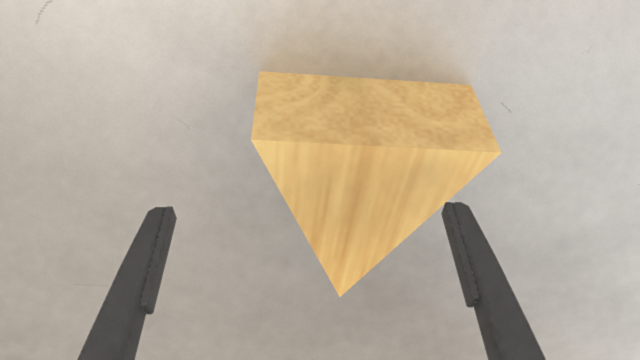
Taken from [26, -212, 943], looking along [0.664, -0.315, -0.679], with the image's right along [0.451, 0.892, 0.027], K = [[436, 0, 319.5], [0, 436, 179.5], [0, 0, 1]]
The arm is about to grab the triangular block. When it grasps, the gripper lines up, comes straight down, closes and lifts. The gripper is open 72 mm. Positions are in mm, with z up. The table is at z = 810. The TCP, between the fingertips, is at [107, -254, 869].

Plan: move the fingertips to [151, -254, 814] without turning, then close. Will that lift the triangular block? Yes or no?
Yes

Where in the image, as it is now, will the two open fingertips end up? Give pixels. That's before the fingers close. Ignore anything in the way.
[270, 166] and [440, 164]

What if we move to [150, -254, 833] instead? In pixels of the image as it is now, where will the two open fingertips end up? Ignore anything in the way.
[266, 198] and [451, 195]

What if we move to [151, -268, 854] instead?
[232, 258] and [427, 255]

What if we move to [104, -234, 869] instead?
[227, 182] and [513, 178]

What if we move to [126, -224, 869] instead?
[304, 216] and [563, 212]
